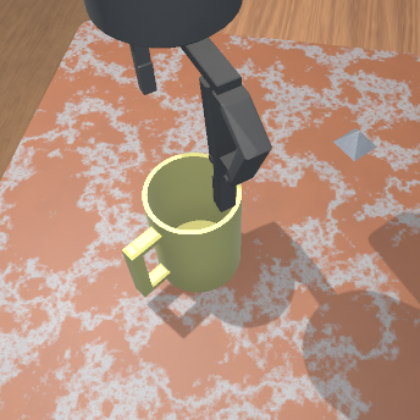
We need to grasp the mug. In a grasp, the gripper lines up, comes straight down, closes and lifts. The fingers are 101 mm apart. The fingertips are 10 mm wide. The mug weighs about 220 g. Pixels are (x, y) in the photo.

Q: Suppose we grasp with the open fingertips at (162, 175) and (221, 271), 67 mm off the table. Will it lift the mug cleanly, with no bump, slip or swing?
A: Yes
